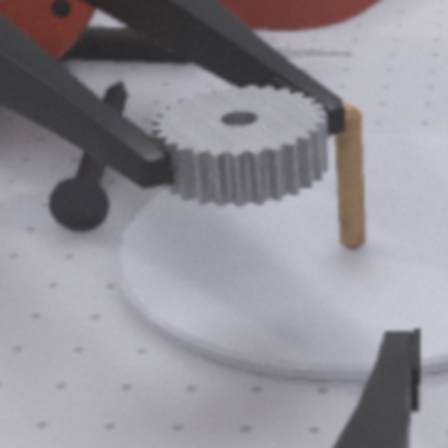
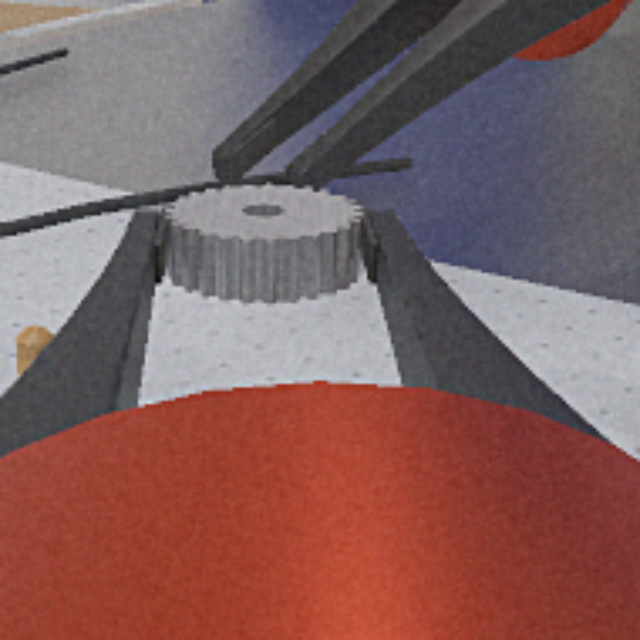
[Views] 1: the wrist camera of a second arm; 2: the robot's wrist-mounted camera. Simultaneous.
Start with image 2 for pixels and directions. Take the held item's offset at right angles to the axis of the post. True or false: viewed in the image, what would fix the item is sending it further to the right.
False
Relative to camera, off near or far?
Far
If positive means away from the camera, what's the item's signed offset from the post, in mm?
+15.5 mm
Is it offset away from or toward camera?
Away
